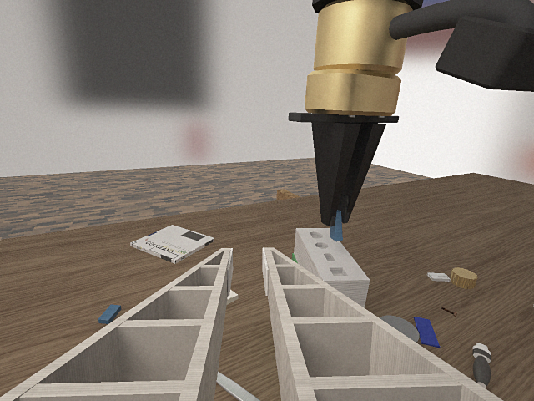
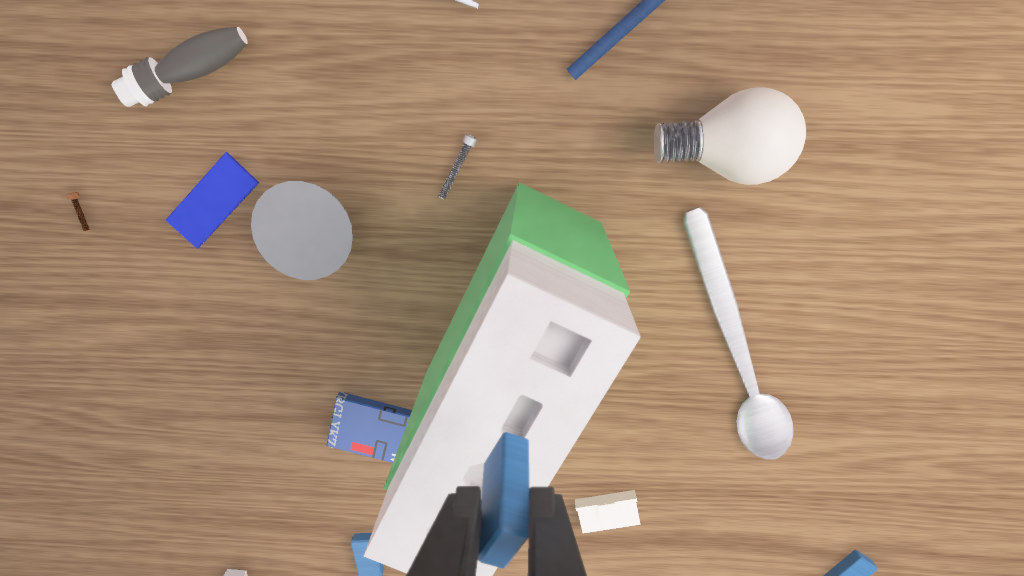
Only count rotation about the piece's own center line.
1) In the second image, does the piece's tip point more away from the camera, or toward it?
away
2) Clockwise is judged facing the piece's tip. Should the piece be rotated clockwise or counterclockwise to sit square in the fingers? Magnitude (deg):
clockwise, 25.5 deg
